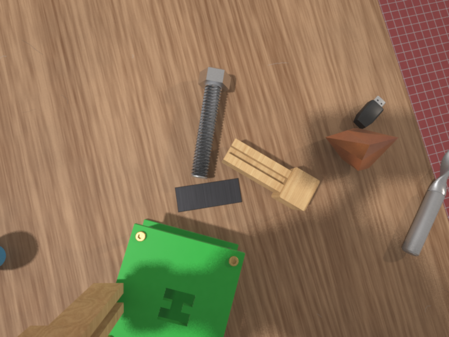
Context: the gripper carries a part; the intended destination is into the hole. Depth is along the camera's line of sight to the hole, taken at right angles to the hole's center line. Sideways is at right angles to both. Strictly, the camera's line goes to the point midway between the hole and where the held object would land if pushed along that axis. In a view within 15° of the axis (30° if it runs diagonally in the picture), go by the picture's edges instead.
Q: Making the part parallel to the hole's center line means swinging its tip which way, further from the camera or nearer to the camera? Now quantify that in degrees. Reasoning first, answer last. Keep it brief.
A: If it were straight, the part would be seen about 25° from end-on
It's seen about 33° from end-on
Its back end leans 33 - 25 = 8° further from the camera, so its tip points nearer to the camera
=> 8° further

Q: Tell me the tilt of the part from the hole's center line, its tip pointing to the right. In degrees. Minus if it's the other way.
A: 1

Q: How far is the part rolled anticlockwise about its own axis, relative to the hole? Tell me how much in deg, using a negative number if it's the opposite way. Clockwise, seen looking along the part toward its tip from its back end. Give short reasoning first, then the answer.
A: Across its tip, its midline runs from (93, 297) to (123, 297)
Matched to the hole, that would run from (94, 293) to (122, 301)
So it's rolled about 16° anticlockwise
=> 16
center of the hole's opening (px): (176, 307)
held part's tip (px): (108, 297)
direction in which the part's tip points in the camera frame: [0.00, -0.03, 1.00]
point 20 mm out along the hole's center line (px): (172, 323)
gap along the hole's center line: 3.6 mm
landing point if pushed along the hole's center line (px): (110, 295)
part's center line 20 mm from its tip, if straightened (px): (94, 313)
